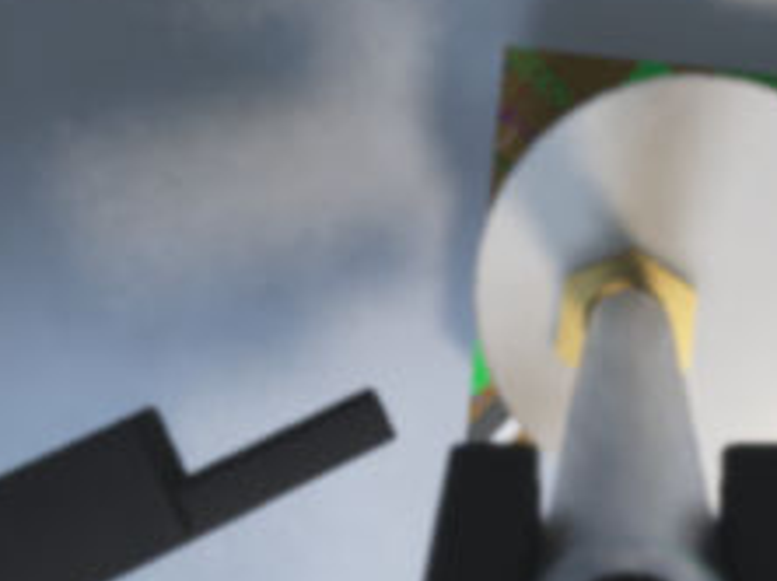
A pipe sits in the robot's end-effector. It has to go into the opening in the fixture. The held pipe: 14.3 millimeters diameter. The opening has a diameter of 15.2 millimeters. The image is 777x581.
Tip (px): [630, 331]
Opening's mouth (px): [626, 324]
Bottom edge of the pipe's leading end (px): [630, 375]
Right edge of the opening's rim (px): [670, 324]
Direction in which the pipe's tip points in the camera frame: [0.00, -0.07, 1.00]

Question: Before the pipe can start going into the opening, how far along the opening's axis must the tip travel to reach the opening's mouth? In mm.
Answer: Unclear when looking along the axis: roughly 5 to 26 mm. A look from the side would settle it.
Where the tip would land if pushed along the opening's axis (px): [630, 317]

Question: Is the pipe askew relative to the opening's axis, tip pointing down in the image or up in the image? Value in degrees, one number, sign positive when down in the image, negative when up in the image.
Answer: 0.0

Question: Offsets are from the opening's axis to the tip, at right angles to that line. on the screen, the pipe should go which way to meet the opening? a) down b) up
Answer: a

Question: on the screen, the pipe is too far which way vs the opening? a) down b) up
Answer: b
